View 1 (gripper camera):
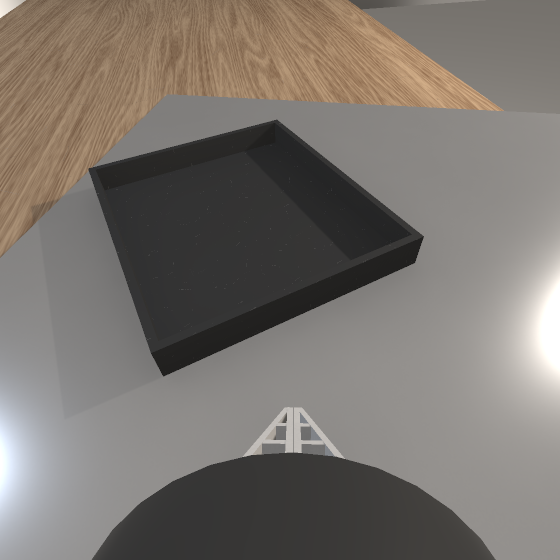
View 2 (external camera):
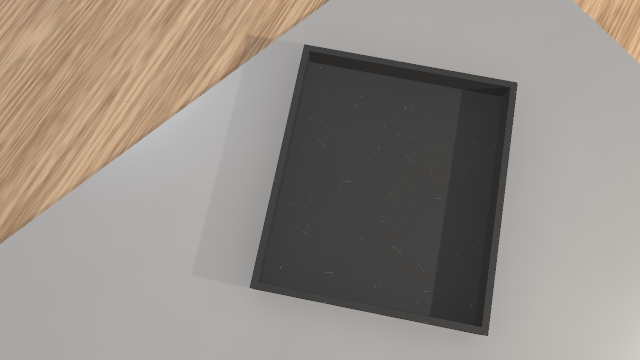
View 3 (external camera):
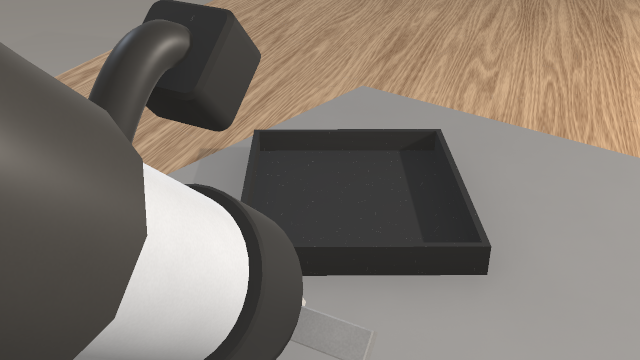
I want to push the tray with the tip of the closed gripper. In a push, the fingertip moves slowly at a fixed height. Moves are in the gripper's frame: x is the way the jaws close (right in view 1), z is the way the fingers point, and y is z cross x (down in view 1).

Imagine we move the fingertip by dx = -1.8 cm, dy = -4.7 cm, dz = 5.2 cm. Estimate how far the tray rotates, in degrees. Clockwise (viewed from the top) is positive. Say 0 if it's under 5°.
0

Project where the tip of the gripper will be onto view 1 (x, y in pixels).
(255, 277)

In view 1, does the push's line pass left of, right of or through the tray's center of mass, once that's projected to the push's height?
Through it

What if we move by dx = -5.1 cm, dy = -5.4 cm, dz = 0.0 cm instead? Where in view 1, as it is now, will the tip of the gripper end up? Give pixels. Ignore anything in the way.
(137, 268)
